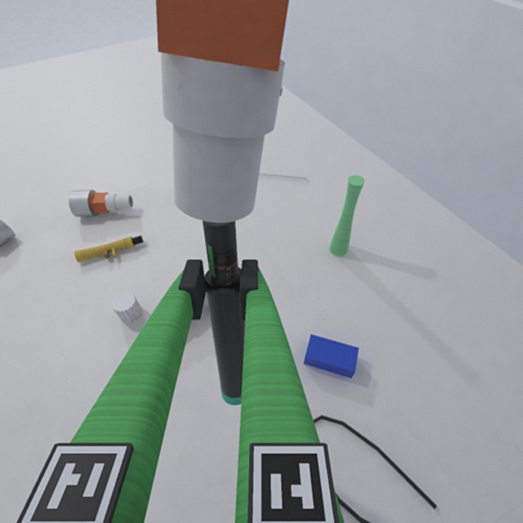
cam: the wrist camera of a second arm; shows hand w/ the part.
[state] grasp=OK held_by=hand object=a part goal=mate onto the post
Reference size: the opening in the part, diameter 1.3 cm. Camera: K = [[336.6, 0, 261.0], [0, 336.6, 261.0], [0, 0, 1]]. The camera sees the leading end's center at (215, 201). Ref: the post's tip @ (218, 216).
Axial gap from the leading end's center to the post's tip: 30.5 mm
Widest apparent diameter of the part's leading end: 80 px
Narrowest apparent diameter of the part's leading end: 39 px
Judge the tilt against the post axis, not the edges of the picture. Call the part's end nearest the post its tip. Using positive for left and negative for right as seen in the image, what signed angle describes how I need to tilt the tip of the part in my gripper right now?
-8°
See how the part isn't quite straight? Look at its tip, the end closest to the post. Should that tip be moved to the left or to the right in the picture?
Right
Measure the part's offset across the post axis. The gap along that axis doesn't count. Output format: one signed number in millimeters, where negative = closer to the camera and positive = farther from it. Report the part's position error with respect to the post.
-41.9
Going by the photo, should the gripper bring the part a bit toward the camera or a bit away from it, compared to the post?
A bit away from the camera, 41.9 mm.
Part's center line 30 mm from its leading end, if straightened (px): (197, 26)
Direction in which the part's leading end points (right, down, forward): [-0.14, 0.77, 0.62]
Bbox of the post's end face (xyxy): [201, 208, 235, 226]
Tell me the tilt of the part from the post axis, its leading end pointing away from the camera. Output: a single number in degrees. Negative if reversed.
0
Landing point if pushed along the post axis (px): (225, 301)
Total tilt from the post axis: 8°
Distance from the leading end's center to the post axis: 41.9 mm
